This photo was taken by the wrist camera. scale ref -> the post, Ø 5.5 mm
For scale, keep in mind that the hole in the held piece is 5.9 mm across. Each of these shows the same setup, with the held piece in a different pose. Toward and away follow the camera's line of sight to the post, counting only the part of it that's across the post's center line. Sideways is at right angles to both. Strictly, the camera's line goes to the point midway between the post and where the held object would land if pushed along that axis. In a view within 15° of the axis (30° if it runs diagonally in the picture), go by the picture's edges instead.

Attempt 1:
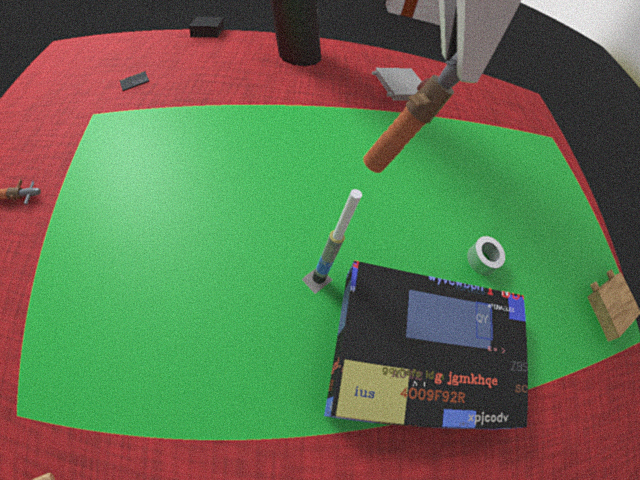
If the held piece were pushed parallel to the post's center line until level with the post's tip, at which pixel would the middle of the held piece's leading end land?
(359, 194)

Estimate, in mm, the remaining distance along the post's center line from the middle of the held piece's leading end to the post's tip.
20.5 mm

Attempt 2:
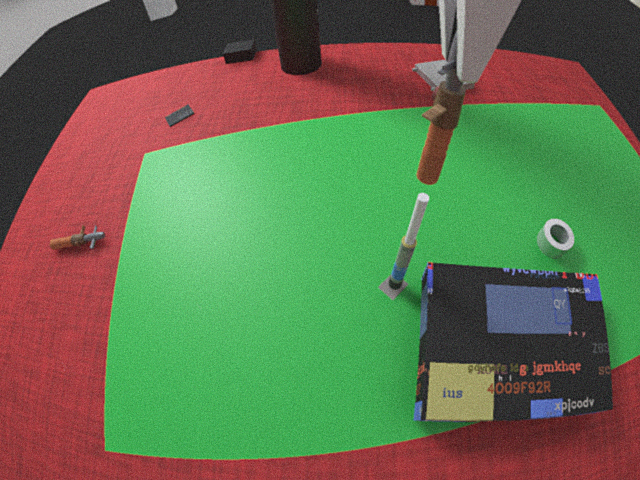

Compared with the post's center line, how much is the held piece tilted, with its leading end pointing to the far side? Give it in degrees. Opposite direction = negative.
2.6

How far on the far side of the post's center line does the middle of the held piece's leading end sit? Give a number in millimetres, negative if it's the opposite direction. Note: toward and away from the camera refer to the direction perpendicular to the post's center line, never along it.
2.0

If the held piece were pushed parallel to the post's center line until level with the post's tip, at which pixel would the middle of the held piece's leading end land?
(422, 193)

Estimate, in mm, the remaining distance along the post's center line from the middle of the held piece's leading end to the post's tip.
11.4 mm

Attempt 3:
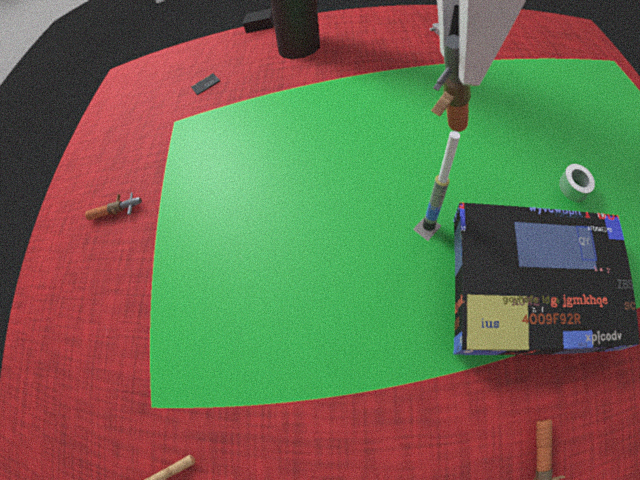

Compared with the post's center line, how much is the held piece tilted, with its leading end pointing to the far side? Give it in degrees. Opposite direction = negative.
31.2

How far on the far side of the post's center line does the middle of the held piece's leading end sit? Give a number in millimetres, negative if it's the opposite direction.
0.2

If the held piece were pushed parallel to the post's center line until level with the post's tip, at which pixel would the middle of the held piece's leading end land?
(454, 134)

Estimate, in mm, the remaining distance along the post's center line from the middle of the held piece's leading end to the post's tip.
8.3 mm
